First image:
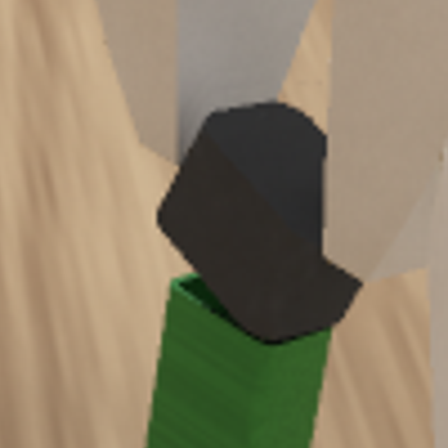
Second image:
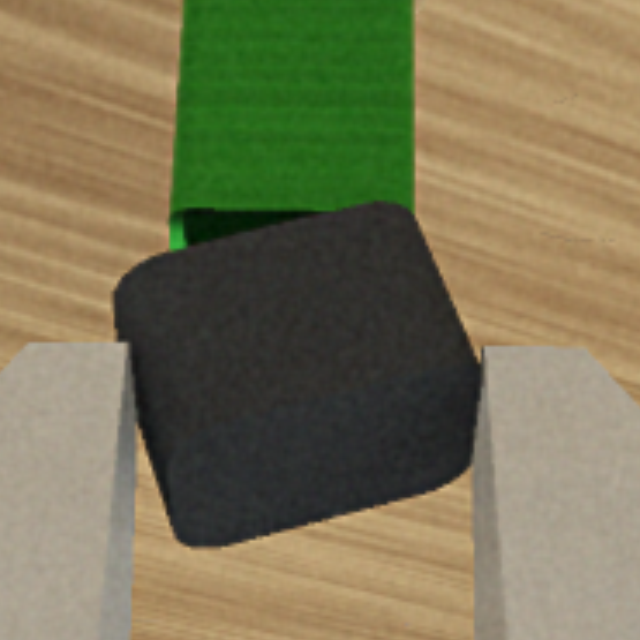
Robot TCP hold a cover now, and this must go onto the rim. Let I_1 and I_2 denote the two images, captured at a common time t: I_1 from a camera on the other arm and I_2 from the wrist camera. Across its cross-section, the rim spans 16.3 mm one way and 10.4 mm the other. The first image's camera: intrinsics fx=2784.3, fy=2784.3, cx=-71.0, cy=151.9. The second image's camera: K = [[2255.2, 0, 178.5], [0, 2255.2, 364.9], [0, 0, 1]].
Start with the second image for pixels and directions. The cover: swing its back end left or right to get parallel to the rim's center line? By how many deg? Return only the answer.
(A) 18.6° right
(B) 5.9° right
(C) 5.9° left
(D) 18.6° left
D
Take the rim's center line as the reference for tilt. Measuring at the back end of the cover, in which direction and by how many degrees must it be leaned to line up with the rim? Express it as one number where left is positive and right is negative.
+18.6°
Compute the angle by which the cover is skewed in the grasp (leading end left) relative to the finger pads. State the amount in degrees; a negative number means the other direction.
17.9
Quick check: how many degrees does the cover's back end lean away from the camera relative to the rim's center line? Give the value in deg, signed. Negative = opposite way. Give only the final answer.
-3.9
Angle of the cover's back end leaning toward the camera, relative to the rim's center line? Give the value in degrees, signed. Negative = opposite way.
3.9
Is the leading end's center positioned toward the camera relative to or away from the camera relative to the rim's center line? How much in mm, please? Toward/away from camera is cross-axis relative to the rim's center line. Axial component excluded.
0 mm
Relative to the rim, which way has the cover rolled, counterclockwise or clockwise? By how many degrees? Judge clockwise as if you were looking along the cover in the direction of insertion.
clockwise, 0.4°
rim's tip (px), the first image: (250, 303)
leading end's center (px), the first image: (248, 266)
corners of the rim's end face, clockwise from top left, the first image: (163, 281), (234, 260), (339, 325), (268, 348)
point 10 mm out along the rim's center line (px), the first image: (264, 219)
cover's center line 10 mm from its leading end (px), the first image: (286, 197)
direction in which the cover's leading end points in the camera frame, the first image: [-0.33, 0.74, 0.59]
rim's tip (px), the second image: (291, 254)
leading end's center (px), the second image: (264, 293)
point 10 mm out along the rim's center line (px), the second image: (287, 381)
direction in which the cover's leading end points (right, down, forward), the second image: [-0.27, -0.79, 0.56]
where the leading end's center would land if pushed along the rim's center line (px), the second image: (266, 249)
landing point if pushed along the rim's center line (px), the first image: (243, 295)
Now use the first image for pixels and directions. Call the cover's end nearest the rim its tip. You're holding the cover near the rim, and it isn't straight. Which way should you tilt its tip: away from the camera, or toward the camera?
toward
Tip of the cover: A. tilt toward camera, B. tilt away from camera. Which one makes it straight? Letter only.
A
